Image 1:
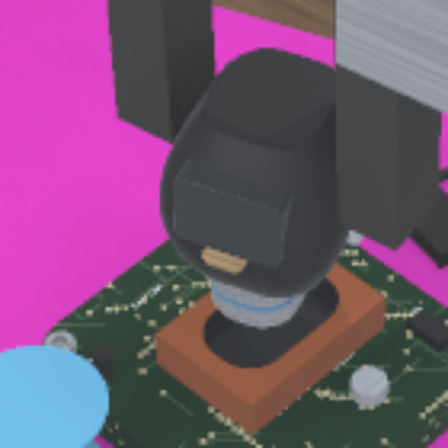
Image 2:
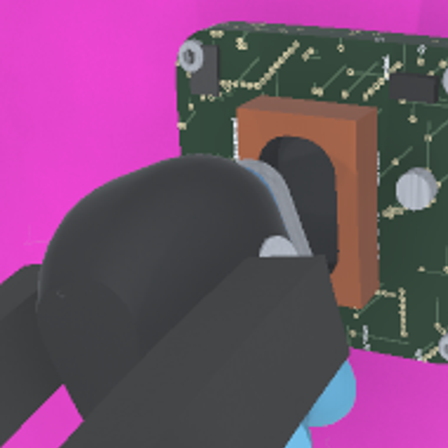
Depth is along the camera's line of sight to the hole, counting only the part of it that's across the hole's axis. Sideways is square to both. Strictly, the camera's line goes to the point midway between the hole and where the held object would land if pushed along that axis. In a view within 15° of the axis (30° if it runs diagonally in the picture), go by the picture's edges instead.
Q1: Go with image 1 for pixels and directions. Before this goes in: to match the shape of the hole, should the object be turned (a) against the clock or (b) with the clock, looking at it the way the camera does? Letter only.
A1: b
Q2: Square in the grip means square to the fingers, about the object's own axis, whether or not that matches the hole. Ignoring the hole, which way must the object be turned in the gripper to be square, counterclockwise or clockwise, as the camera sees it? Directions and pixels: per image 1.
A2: It must be turned clockwise in the gripper.
